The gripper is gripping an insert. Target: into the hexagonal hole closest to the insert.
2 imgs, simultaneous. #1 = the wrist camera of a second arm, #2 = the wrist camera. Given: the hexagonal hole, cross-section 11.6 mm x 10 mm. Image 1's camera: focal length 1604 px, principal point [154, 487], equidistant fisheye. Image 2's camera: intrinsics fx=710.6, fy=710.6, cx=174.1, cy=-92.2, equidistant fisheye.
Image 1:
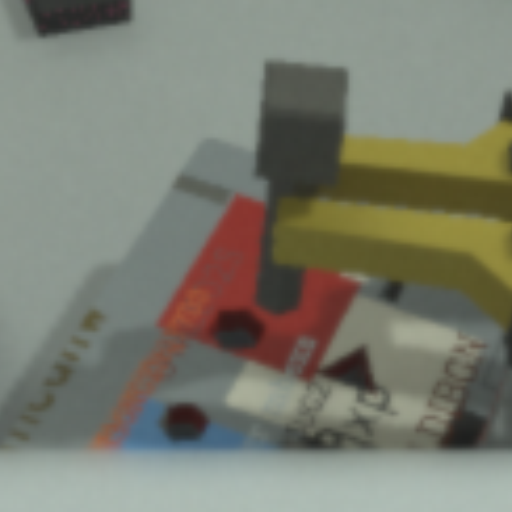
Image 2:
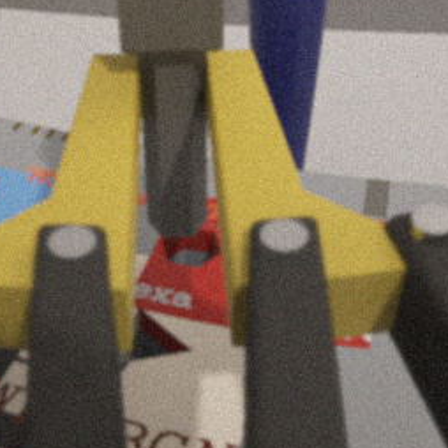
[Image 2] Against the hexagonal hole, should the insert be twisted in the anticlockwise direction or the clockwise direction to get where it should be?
clockwise
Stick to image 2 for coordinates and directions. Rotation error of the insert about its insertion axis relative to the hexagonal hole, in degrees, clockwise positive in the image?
-19
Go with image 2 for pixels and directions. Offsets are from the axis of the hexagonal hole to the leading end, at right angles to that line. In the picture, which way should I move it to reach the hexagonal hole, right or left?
right
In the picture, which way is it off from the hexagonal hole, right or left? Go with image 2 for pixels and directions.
left
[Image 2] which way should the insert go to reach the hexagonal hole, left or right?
right
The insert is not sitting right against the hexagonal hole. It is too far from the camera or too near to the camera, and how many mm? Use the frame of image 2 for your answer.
Too near to the camera, by 7.0 mm.
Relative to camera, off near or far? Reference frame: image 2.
Near
